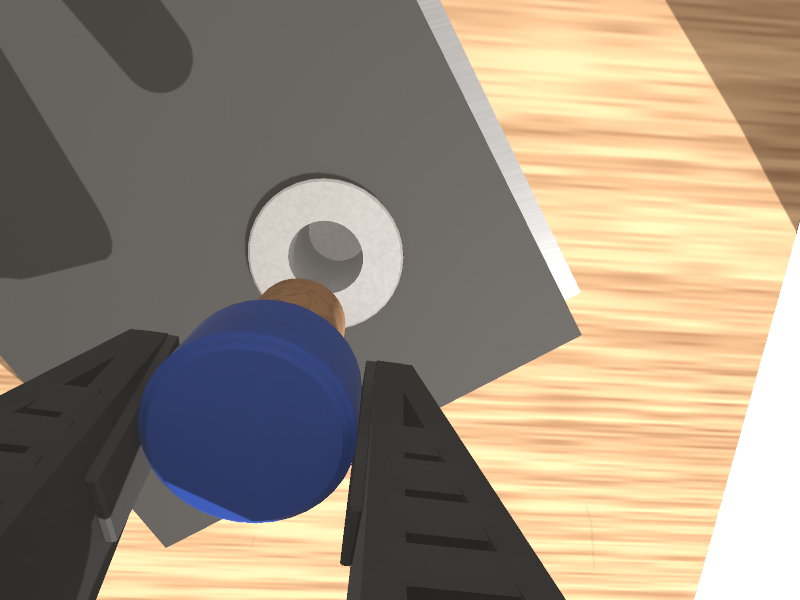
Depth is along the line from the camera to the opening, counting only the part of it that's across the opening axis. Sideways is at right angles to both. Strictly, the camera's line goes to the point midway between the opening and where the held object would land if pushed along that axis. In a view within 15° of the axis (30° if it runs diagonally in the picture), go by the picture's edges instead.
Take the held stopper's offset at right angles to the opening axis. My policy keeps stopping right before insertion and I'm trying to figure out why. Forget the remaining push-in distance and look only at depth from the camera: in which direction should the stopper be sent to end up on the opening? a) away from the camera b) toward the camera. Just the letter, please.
b
